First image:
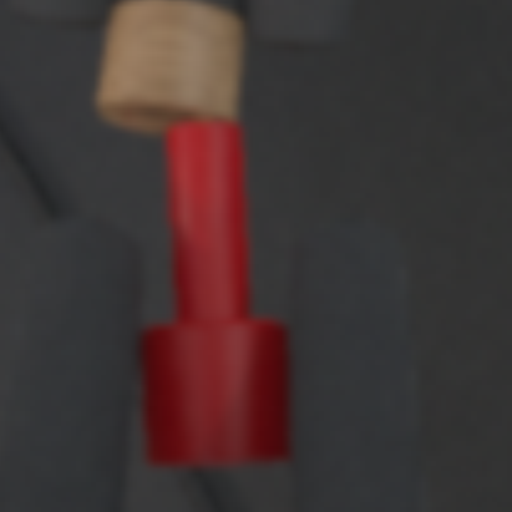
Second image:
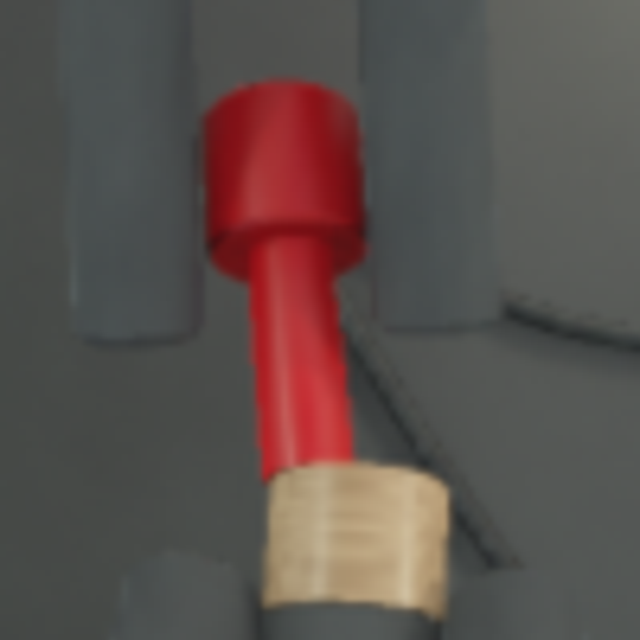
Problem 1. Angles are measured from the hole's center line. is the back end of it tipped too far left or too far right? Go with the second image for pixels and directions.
left
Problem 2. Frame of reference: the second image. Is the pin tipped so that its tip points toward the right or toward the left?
Its tip points toward the right.
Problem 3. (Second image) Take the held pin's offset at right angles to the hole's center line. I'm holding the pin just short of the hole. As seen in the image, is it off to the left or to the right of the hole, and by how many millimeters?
To the left, 4 mm
